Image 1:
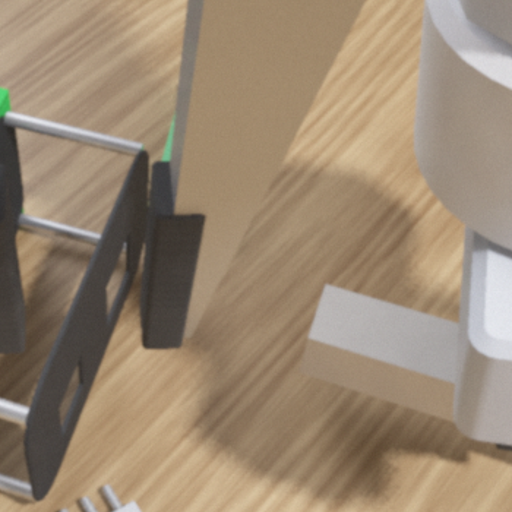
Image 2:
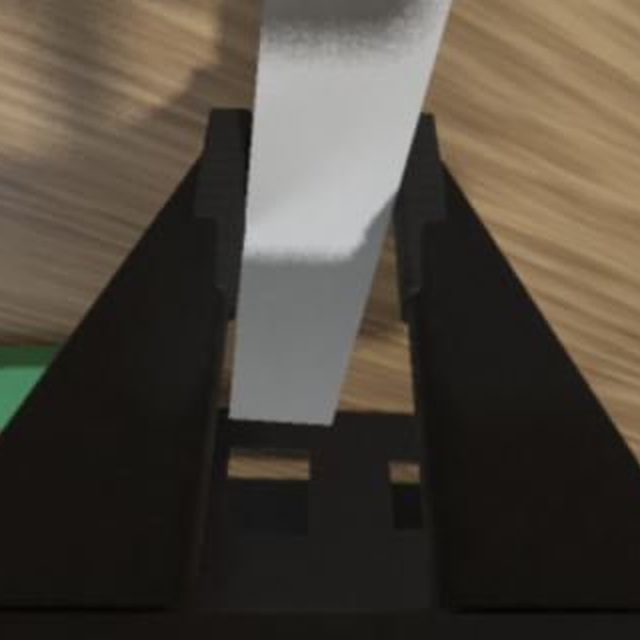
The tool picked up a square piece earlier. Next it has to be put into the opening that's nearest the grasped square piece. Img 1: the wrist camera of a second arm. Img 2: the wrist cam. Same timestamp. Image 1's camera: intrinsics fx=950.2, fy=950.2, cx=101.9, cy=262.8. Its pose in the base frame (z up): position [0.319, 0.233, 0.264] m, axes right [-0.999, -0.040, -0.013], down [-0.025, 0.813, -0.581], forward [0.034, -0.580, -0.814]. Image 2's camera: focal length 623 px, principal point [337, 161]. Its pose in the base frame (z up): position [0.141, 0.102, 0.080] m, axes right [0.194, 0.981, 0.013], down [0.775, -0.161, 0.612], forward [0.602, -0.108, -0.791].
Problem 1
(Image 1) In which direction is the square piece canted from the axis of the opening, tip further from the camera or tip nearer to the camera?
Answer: Further
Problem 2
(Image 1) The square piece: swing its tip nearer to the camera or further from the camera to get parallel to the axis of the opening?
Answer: Nearer
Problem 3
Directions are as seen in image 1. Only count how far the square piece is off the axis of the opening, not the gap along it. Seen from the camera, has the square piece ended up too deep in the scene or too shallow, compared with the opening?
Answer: Too shallow
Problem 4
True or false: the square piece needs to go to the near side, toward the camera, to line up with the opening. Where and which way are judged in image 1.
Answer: False
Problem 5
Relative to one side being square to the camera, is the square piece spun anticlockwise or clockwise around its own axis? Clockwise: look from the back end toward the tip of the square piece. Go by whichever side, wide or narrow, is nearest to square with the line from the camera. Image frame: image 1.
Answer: Clockwise
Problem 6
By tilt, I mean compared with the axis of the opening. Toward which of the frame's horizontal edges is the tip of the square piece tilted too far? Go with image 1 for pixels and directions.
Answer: Toward the top edge
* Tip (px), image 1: [312, 328]
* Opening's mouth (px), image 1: [118, 279]
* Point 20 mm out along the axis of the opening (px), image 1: [174, 295]
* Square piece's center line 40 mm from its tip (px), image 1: [436, 366]
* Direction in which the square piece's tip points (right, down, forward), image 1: [-0.93, -0.29, 0.25]
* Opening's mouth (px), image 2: [267, 488]
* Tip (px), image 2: [283, 375]
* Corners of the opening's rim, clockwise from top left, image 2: [230, 446], [309, 449], [307, 534], [220, 532]
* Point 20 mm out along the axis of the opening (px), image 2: [269, 455]
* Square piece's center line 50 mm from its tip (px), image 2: [310, 217]
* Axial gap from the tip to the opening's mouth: 67.1 mm
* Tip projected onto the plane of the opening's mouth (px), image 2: [273, 509]
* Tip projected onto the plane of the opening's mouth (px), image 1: [116, 275]
